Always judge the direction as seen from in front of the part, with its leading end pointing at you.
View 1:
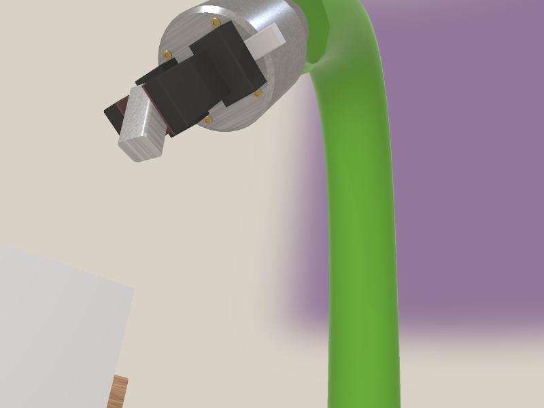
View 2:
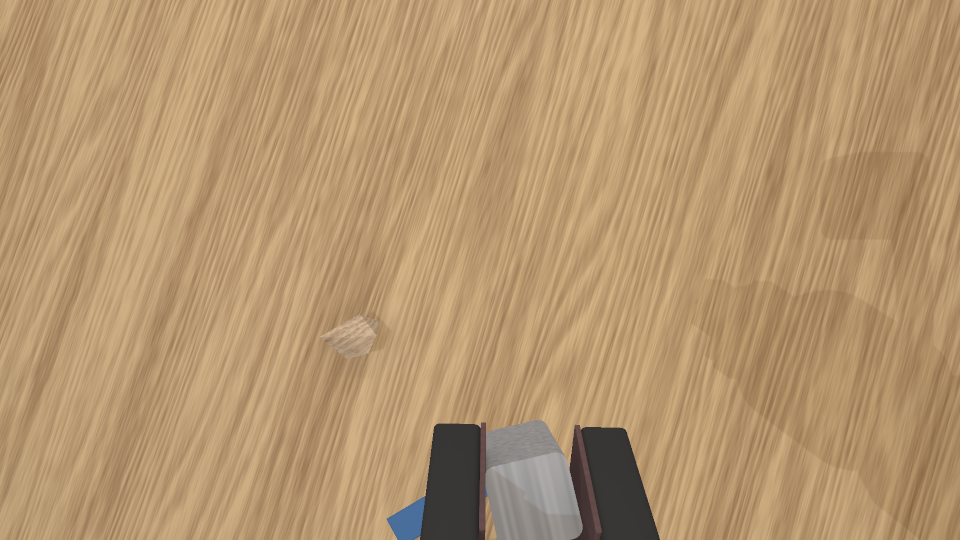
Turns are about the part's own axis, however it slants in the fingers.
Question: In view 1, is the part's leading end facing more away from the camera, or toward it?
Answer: Toward
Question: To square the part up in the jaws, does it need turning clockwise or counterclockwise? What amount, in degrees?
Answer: Counterclockwise, 14°
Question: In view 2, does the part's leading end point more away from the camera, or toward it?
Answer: Away
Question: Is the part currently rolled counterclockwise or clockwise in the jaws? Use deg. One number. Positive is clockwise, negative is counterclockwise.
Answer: +14
